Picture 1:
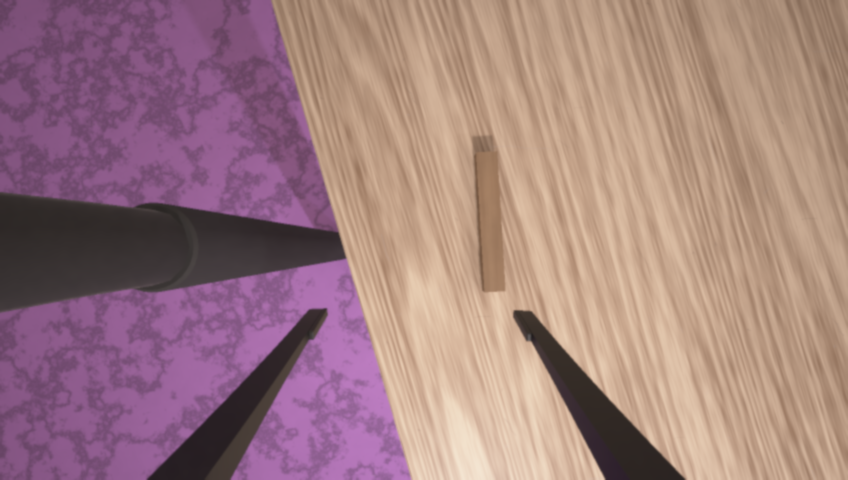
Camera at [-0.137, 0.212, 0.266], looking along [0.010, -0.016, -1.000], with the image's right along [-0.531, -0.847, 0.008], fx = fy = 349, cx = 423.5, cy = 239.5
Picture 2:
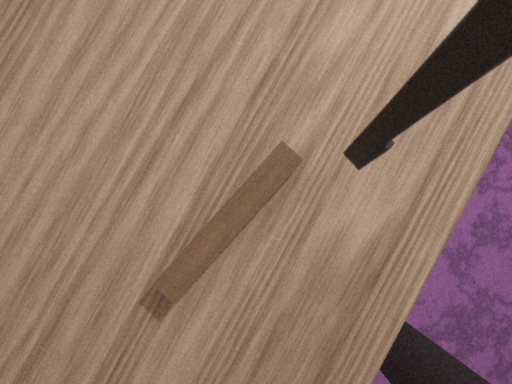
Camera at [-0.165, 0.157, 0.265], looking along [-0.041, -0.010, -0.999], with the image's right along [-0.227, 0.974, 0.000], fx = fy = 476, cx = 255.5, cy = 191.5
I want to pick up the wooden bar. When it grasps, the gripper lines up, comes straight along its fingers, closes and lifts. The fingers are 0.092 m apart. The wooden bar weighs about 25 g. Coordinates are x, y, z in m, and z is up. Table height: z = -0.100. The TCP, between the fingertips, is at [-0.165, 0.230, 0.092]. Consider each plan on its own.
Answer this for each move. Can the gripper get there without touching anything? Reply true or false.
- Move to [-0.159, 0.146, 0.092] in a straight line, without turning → true
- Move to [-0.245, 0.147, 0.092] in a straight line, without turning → true
